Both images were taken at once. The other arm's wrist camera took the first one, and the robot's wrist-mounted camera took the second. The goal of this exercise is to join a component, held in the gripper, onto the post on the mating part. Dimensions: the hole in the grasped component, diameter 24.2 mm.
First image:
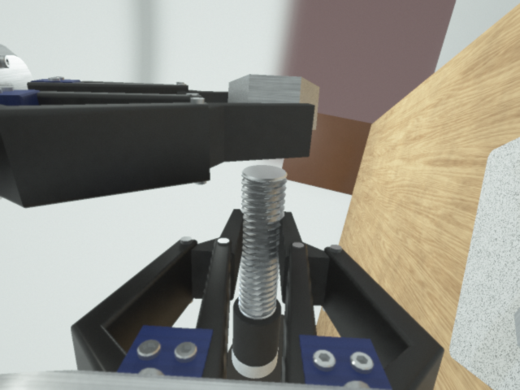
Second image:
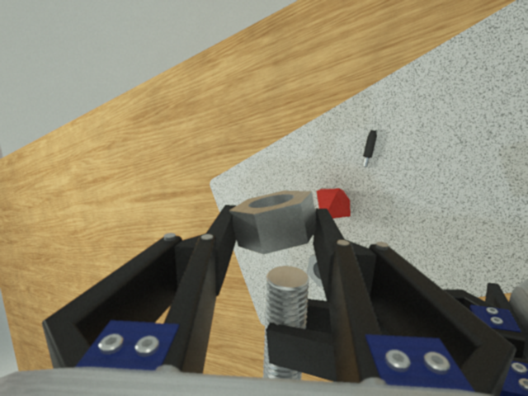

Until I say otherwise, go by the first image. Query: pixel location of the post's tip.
(264, 171)
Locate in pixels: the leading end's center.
(271, 127)
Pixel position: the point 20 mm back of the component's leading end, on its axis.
(274, 85)
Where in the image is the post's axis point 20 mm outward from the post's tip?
(266, 131)
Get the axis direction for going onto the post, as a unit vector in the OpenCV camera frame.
[-0.04, 0.91, 0.41]
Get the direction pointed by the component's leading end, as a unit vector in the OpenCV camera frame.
[-0.06, 0.98, 0.17]
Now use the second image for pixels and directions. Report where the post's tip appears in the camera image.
(287, 276)
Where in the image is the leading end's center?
(278, 237)
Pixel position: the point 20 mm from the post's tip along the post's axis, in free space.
(289, 242)
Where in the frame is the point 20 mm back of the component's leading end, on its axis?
(271, 201)
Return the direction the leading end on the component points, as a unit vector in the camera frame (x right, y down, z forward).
[0.21, 0.95, 0.22]
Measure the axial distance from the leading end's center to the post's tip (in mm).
20.8 mm
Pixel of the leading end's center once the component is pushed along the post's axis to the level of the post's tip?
(277, 271)
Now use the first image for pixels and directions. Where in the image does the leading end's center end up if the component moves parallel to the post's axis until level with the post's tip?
(269, 167)
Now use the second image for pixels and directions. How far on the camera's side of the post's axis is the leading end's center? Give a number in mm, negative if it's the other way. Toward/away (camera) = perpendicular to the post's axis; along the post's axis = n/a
-4.2
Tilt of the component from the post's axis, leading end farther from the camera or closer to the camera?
closer
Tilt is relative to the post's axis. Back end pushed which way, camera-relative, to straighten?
Toward the camera.
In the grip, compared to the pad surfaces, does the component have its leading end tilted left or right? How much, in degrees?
right, 13°
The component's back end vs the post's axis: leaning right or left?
left
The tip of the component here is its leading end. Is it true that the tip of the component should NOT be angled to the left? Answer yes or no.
no
